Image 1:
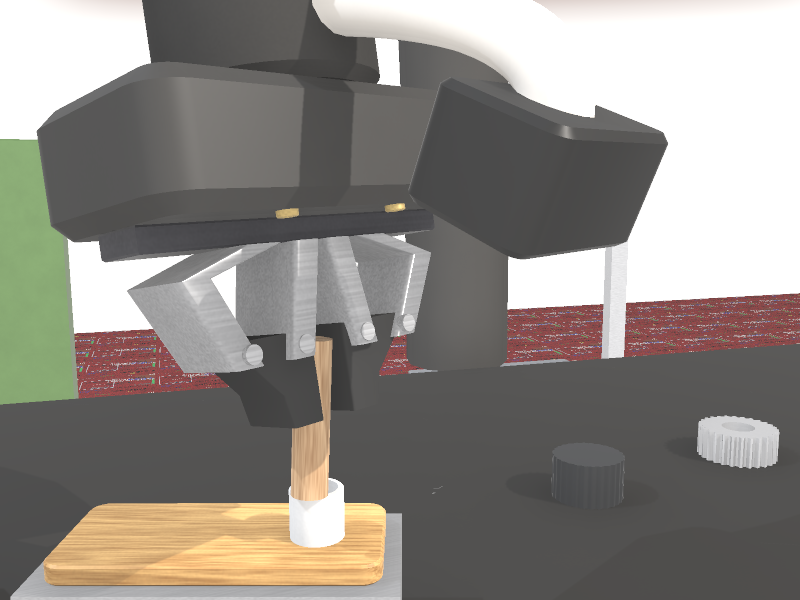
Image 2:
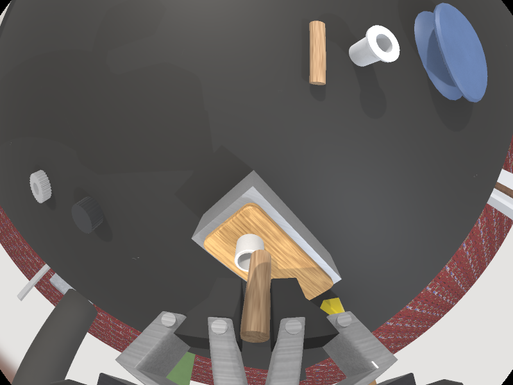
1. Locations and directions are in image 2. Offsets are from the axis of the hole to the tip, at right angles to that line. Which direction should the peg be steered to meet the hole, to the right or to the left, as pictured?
It should be steered to the left.

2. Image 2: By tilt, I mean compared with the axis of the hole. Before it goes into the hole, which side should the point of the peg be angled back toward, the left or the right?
It should be angled back toward the left.

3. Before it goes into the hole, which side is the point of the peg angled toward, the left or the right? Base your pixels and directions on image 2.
It's angled toward the right.

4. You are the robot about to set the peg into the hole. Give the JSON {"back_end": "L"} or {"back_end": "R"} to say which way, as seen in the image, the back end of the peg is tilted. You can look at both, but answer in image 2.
{"back_end": "L"}

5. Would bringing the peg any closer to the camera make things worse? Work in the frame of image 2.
Yes

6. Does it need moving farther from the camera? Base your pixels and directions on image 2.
Yes.

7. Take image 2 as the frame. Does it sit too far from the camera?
No.
